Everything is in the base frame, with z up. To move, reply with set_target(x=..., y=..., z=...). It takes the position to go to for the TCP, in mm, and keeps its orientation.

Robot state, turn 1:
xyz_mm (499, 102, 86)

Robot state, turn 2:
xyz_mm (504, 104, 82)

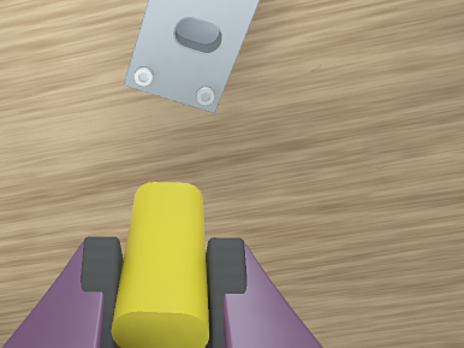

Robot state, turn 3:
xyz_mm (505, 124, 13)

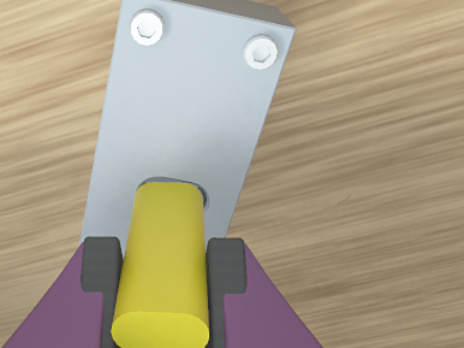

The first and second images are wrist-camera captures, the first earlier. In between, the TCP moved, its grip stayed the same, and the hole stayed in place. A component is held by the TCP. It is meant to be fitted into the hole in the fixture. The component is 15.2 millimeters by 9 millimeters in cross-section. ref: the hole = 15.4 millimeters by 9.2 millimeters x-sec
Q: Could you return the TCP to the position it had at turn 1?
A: set_target(x=499, y=102, z=86)
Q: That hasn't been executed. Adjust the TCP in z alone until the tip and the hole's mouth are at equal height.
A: set_target(x=505, y=124, z=13)
